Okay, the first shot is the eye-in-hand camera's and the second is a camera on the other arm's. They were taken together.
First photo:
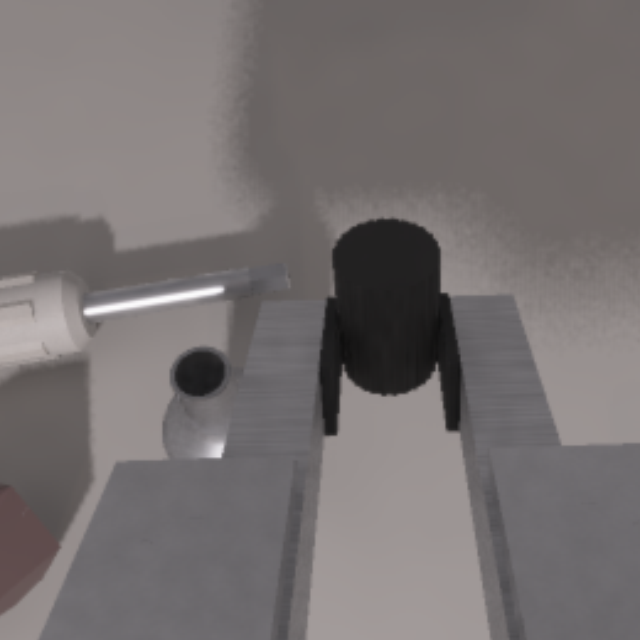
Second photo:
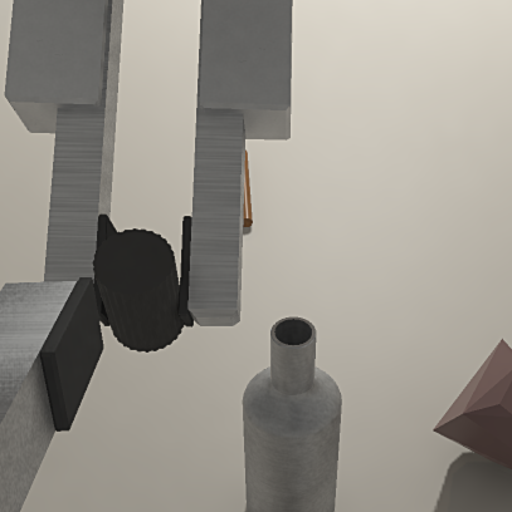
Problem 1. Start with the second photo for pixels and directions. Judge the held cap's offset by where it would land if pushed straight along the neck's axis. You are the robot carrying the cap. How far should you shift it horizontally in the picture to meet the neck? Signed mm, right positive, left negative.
+33.6 mm
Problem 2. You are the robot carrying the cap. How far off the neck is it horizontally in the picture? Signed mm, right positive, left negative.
-33.6 mm
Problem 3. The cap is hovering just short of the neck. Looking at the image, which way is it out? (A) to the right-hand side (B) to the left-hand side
B
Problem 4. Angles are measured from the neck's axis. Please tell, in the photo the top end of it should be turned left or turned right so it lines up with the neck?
right
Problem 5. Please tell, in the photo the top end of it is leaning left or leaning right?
left
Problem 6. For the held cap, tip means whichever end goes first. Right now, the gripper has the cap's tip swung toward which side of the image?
Right
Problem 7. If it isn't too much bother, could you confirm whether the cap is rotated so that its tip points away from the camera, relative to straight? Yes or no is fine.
Yes
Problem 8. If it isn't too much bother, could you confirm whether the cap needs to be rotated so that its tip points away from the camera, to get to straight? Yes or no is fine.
No
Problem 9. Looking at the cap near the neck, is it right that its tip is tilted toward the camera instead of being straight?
No
